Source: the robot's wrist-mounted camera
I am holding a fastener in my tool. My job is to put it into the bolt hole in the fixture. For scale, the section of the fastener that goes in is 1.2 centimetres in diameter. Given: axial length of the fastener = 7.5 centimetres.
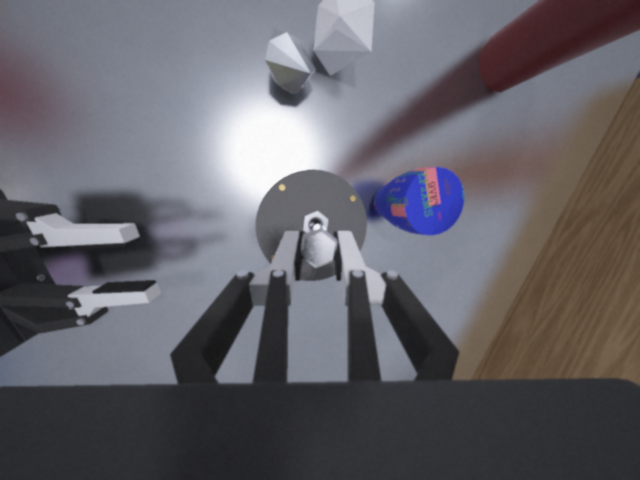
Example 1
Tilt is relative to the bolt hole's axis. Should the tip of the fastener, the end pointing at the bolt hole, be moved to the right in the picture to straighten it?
No

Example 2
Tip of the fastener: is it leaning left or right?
Right.

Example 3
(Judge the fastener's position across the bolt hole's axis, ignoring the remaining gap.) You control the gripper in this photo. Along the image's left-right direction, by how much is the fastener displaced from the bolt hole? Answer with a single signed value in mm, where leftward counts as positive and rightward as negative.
+4.9 mm

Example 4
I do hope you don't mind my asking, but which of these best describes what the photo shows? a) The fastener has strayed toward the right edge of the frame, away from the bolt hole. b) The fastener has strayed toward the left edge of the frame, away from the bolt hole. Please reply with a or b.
b
